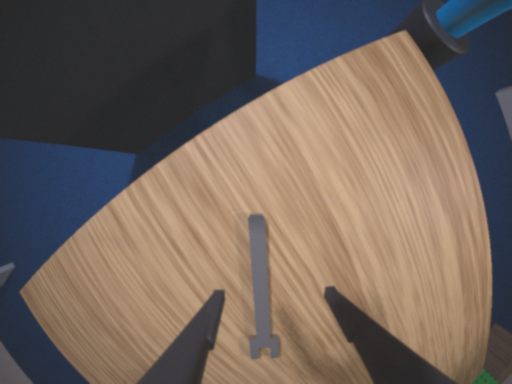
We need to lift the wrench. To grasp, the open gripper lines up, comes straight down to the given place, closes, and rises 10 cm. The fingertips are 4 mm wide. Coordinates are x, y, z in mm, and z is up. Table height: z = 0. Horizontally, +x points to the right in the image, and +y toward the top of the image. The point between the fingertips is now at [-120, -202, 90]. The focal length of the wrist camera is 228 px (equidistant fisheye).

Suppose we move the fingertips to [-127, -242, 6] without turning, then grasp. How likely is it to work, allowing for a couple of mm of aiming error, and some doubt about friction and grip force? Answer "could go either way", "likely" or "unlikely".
could go either way

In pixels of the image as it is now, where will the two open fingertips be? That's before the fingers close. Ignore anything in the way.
[230, 286] and [287, 285]

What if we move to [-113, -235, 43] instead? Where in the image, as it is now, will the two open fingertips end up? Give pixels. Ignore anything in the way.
[244, 301] and [312, 298]

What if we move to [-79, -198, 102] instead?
[308, 299] and [400, 285]

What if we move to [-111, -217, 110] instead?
[241, 340] and [347, 332]
